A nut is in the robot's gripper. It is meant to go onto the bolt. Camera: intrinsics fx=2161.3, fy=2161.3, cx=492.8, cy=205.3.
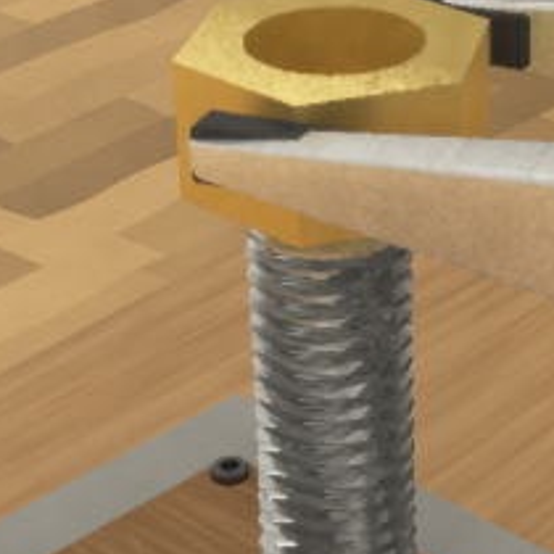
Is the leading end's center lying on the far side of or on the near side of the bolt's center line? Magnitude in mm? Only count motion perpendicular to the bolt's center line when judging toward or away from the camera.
1.1 mm to the near side
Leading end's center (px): (338, 176)
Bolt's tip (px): (329, 212)
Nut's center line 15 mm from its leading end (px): (335, 76)
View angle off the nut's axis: 64°
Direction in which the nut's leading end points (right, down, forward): [-0.01, 0.90, 0.45]
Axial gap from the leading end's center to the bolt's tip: 6.1 mm
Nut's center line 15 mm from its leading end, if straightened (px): (335, 76)
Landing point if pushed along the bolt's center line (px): (339, 215)
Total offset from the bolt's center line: 1.7 mm
